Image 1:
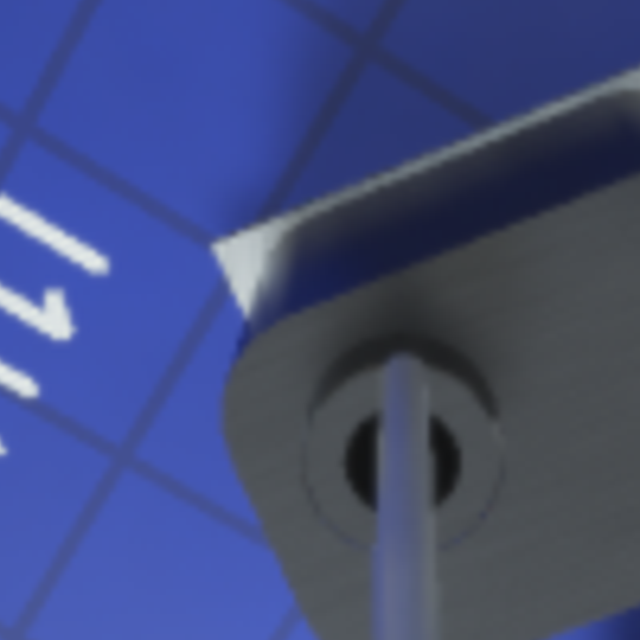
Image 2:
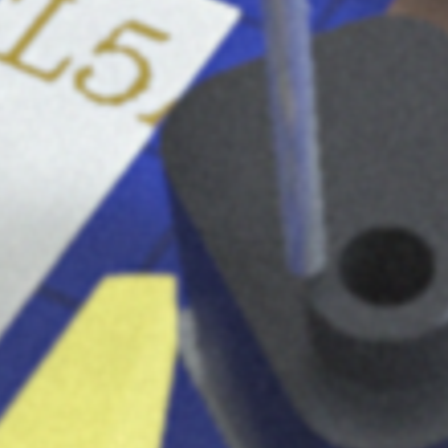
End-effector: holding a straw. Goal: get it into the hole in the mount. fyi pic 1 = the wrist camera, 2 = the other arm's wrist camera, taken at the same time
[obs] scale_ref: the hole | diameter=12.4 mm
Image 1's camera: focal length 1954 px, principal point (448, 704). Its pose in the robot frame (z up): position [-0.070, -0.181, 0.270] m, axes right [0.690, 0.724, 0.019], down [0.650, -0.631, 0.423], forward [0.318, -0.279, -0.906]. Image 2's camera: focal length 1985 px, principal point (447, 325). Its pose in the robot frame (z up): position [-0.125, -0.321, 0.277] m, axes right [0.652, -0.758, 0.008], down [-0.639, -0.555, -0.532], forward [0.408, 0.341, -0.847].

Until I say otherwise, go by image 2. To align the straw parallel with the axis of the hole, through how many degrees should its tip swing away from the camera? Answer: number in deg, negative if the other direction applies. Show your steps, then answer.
If it were straight, the straw would be seen about 34° from end-on
It's seen about 34° from end-on
Its back end leans 34 - 34 = 0°
Answer: 0
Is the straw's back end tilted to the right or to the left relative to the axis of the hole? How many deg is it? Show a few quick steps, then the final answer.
Tip at (305, 259)
30 mm back along its center line: (292, 106)
If it were straight, that would be at (291, 107)
The difference has a component of 0.9 px to the right
At about 9.07 px/mm, that's 0.9 / 9.07 = 0.1 mm
Its back end leans asin(0.1 / 30) = 0° that way
Answer: 0 degrees
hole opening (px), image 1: (402, 463)
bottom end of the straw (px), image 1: (403, 377)
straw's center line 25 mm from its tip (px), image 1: (404, 452)
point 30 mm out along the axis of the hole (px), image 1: (401, 564)
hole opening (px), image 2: (386, 265)
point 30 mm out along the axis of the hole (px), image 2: (382, 116)
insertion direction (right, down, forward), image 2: [-0.01, 0.53, 0.85]
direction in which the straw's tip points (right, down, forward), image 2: [-0.01, 0.54, 0.84]
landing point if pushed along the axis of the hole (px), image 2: (306, 270)
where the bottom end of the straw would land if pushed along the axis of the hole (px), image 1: (403, 371)
